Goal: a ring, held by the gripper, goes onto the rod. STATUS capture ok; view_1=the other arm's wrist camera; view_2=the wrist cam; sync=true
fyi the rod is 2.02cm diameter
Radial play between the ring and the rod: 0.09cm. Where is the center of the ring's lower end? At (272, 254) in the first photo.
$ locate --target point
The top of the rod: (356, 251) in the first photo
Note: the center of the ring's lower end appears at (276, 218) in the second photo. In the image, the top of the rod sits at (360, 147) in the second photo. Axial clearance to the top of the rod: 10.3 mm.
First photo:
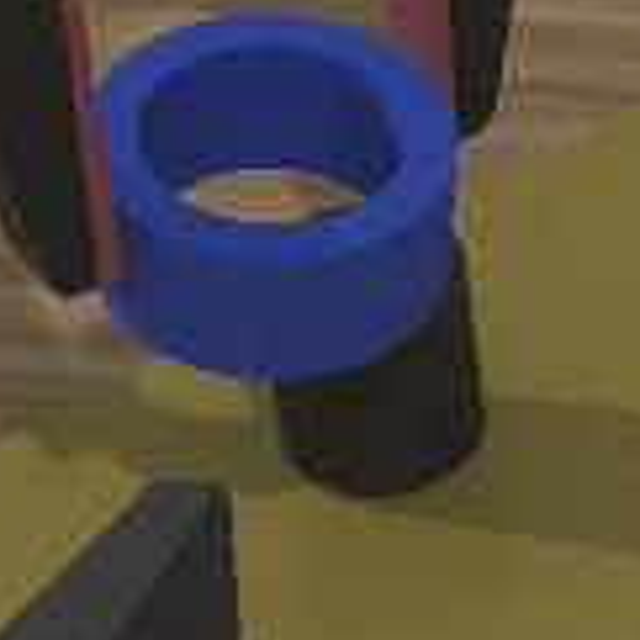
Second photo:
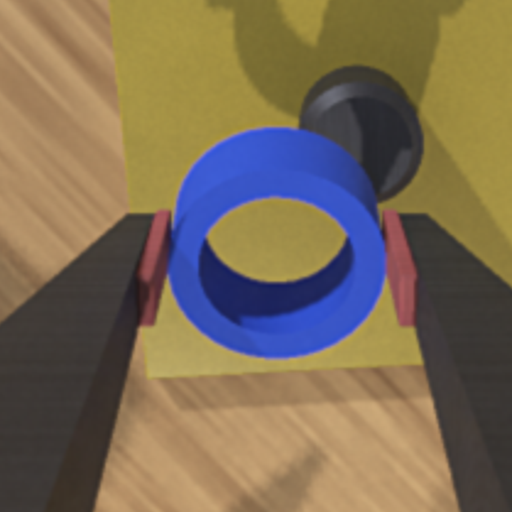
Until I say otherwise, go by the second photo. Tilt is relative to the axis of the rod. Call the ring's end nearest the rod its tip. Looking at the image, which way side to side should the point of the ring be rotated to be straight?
Right
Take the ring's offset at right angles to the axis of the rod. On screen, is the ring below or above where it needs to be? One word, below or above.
below
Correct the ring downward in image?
No
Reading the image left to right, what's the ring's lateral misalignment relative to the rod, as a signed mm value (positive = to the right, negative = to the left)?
-12.7 mm
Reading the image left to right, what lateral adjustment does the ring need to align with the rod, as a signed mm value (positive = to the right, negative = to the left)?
+12.7 mm
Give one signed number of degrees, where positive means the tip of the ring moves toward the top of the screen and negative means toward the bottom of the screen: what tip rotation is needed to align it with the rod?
-13.3
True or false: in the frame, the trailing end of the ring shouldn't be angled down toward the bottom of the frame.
True
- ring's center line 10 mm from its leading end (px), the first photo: (273, 168)
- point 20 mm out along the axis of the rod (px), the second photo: (364, 176)
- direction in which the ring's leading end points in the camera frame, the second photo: [0.00, -0.42, 0.91]
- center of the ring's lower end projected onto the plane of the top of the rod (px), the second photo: (279, 201)
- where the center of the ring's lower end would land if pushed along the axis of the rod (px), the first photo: (290, 349)
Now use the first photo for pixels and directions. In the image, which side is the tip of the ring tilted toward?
Left
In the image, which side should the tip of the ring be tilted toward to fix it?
Right
